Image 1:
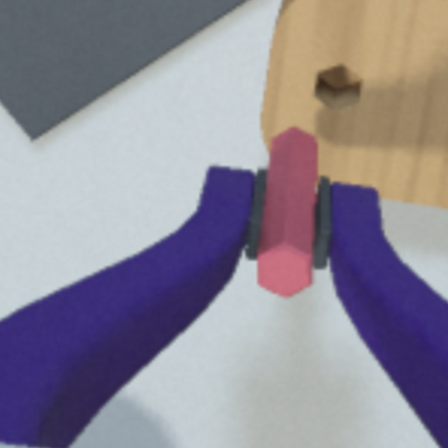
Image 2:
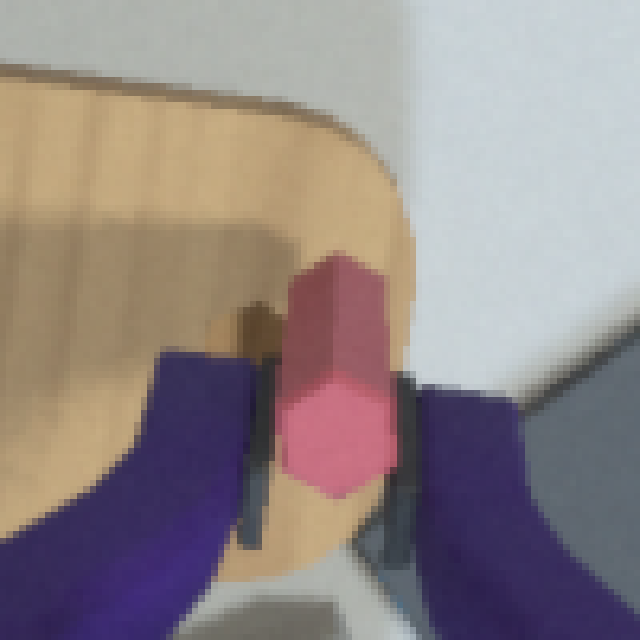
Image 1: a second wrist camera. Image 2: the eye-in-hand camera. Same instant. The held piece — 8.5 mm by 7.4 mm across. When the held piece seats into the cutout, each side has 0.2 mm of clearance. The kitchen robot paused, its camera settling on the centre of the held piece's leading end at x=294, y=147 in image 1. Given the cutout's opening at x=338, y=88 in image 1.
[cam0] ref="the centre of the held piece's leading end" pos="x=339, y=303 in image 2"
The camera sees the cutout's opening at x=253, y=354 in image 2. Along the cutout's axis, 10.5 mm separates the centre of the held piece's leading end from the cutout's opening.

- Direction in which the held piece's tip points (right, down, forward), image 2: [-0.02, -0.07, 1.00]
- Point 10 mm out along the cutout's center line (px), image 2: x=253, y=381
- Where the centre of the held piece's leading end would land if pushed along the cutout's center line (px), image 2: x=335, y=278
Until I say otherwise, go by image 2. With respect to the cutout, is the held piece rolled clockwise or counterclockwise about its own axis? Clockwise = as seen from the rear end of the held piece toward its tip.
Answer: Counterclockwise
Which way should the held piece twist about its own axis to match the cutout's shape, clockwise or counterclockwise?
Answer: Clockwise
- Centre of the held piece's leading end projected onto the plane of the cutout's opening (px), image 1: x=299, y=120
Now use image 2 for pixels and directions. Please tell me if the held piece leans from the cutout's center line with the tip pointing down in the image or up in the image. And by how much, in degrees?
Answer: 1 degree up
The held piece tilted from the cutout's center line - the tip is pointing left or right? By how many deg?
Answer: 2 degrees right
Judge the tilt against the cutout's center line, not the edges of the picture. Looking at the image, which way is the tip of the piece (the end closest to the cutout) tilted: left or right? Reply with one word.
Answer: right
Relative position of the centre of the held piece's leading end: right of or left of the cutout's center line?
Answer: Right
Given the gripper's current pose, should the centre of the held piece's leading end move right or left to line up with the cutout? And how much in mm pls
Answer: 6.7 mm left
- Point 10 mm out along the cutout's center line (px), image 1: x=335, y=113
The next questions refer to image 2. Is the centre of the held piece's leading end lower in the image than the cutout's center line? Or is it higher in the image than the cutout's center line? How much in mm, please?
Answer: 6.2 mm higher
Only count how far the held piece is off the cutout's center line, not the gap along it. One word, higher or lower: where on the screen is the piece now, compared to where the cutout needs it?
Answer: higher
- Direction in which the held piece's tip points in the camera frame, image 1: [0.02, -0.29, 0.96]
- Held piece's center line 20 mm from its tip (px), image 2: x=337, y=364
